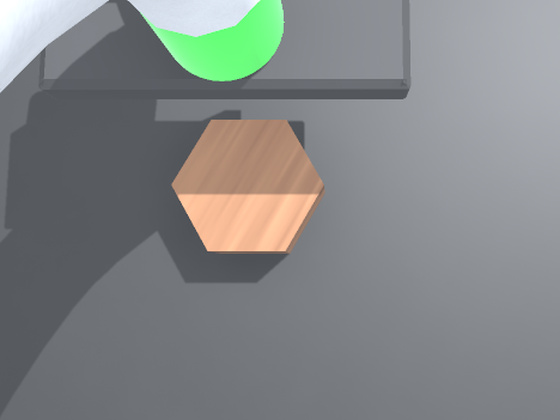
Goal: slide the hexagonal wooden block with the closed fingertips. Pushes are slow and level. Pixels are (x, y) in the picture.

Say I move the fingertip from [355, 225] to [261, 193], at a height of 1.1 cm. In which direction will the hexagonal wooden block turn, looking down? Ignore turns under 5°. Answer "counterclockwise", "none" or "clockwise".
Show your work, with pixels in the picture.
In the picture, it goes mostly left.
The center of mass is at [251, 189].
The push's line passes through the center of mass.
Pushing left, through the center of mass, slides it with almost no turn.
Answer: none
